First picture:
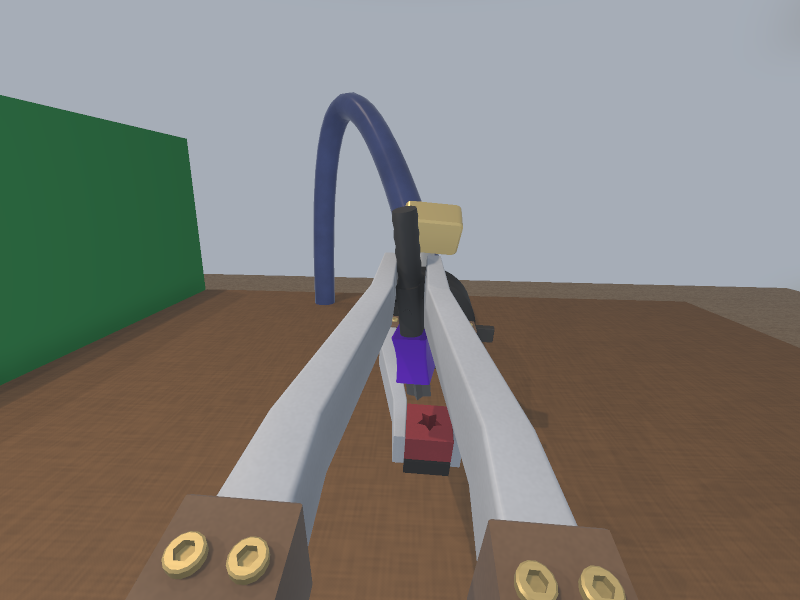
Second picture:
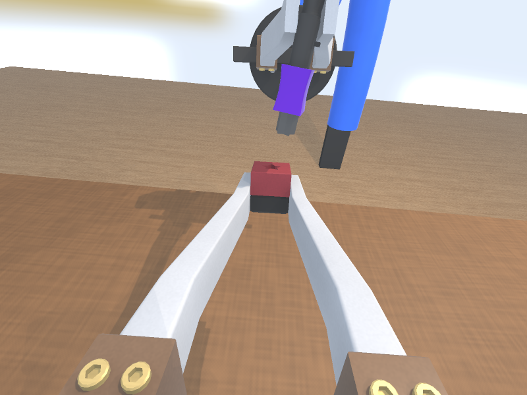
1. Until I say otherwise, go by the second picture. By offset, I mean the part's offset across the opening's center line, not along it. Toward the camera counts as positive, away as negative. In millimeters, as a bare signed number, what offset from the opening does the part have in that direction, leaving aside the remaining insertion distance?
-2.4

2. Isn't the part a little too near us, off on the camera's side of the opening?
No

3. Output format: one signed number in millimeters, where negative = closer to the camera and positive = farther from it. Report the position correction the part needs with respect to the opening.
-2.4

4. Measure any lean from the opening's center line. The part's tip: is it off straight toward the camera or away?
Away, by 5°.

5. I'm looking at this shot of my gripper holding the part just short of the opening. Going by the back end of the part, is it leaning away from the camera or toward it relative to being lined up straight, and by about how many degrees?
Toward the camera, 5°

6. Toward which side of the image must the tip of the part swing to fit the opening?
Right

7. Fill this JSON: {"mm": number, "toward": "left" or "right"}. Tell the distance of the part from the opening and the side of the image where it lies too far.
{"mm": 5.8, "toward": "right"}

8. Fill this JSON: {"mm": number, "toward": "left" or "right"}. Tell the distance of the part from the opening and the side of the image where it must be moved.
{"mm": 5.8, "toward": "left"}

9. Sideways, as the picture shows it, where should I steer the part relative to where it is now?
Further left
